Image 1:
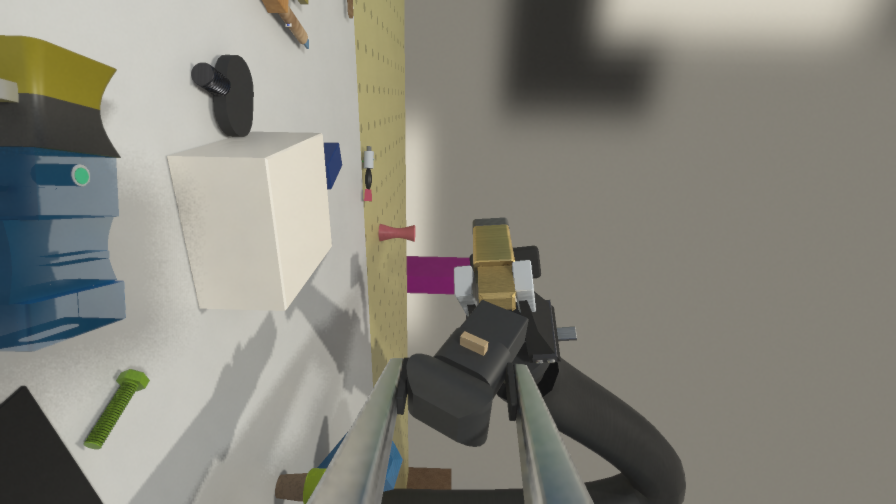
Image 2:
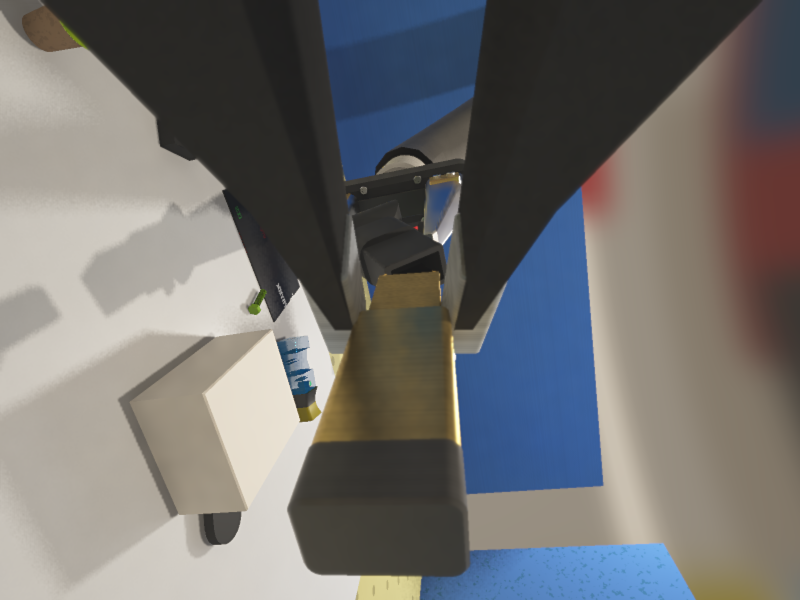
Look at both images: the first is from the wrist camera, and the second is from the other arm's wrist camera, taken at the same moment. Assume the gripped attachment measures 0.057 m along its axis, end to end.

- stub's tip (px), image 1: [497, 303]
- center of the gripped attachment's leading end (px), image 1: [502, 320]
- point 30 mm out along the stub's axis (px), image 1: [501, 346]
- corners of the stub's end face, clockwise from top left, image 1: [479, 296], [515, 295], [515, 311], [480, 312]
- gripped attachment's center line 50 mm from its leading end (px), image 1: [445, 402]
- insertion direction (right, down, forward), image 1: [0.06, -0.48, 0.88]
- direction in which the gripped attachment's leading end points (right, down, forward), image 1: [0.52, -0.47, 0.72]
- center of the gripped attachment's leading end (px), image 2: [418, 274]
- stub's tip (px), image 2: [410, 286]
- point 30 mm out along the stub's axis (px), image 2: [414, 253]
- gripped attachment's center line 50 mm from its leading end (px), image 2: [368, 238]
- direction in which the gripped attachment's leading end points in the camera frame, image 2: [0.41, 0.37, -0.83]
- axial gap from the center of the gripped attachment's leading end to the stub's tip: 16.9 mm
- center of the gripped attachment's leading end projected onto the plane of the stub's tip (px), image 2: [416, 295]
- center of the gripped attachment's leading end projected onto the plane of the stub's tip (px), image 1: [500, 298]
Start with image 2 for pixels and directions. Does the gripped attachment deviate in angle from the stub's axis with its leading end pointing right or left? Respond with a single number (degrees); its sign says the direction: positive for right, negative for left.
28.1
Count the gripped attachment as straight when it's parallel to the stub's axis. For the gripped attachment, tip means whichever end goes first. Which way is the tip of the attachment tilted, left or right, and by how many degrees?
Right, 28.1 degrees
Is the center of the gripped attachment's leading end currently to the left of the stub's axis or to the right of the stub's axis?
right
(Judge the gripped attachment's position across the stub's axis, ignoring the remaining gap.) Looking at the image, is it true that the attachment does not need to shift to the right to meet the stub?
Yes
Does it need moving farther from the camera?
No.
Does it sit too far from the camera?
Yes.
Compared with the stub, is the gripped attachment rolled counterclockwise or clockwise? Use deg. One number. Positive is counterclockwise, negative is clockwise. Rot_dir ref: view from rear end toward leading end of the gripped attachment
-8.2
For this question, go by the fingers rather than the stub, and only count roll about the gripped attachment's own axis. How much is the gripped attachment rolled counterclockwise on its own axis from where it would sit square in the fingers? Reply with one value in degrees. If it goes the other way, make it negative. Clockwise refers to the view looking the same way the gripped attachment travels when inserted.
-1.4
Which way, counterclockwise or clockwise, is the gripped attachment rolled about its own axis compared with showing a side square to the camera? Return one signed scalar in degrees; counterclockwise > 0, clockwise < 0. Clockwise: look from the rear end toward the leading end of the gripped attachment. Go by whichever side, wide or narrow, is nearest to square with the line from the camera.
35.7
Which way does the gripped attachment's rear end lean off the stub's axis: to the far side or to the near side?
far side
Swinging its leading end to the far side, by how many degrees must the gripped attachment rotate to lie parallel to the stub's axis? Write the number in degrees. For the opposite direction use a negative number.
4.1
